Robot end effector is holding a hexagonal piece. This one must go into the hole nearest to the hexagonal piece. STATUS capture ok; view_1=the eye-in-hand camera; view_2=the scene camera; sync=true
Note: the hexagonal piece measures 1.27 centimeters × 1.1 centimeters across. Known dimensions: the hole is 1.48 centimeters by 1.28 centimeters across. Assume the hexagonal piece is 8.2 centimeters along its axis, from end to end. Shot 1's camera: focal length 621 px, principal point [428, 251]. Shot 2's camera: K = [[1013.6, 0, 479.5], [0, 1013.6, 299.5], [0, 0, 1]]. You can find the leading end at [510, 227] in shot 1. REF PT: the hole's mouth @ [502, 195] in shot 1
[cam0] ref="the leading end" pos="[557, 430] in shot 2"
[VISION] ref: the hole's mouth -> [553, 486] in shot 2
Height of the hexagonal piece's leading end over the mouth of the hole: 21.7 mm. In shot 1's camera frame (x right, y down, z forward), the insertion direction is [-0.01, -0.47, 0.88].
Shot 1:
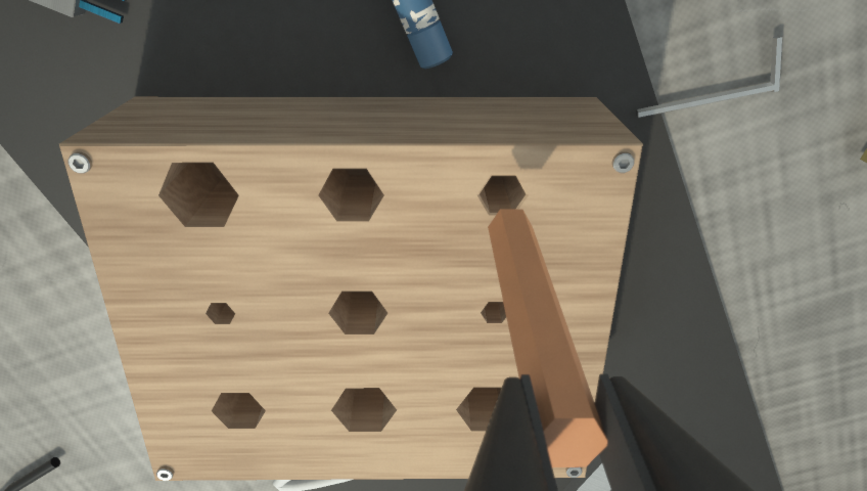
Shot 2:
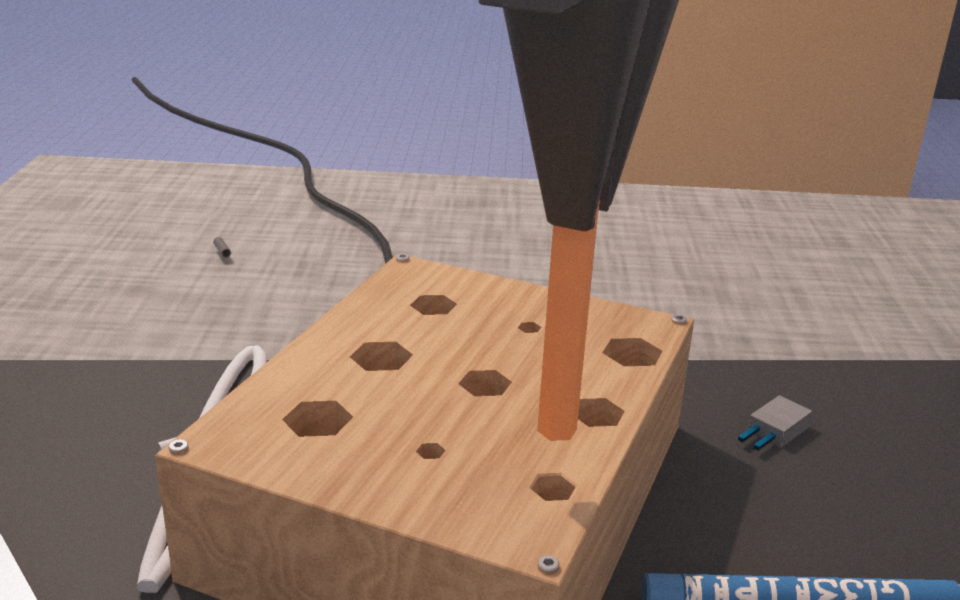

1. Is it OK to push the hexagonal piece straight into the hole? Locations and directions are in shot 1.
Yes. It's lined up and straight, so slide it straight in.
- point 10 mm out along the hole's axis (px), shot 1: [506, 208]
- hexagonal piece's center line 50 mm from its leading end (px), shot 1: [538, 329]
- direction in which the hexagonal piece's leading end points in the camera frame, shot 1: [-0.01, -0.47, 0.88]
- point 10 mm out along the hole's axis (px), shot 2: [555, 461]
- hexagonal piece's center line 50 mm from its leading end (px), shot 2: [569, 288]
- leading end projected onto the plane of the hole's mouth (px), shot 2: [552, 485]
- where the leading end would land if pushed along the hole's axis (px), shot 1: [501, 196]
